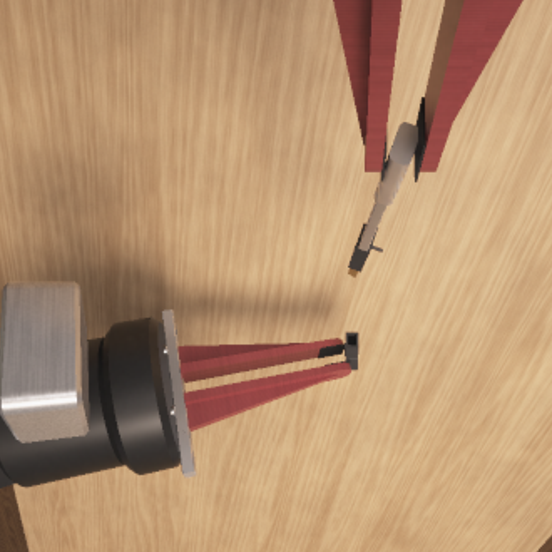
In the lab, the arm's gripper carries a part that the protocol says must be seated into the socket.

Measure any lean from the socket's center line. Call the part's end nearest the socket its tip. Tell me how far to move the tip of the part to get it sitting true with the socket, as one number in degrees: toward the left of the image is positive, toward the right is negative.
-8°
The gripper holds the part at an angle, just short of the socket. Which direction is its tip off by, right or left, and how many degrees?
Left, 8 degrees
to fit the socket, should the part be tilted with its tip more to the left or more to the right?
right
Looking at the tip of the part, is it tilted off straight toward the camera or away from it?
Away
